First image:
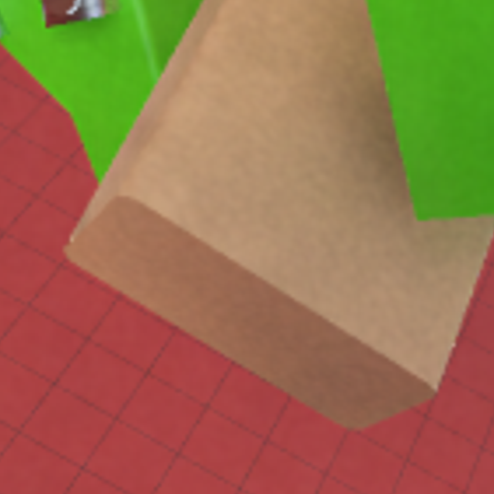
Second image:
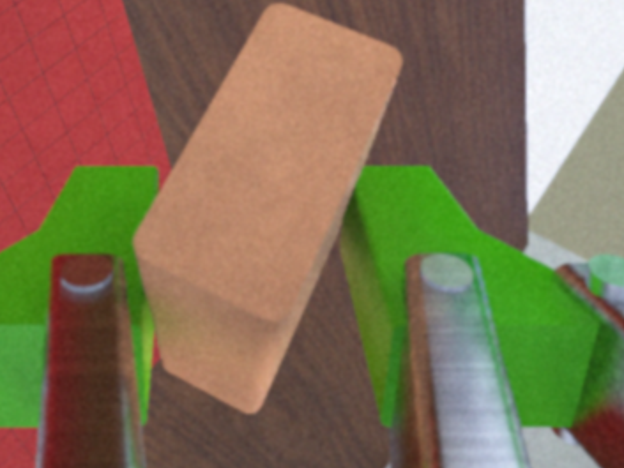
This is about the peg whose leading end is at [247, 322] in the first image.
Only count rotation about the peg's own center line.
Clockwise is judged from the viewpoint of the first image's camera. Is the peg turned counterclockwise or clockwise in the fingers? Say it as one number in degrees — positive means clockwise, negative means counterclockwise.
-27

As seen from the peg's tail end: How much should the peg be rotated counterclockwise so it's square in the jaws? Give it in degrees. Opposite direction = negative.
27

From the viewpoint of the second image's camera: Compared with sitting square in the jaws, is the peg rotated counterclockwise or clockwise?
clockwise

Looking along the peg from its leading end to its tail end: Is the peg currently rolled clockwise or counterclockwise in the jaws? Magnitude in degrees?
counterclockwise, 27°
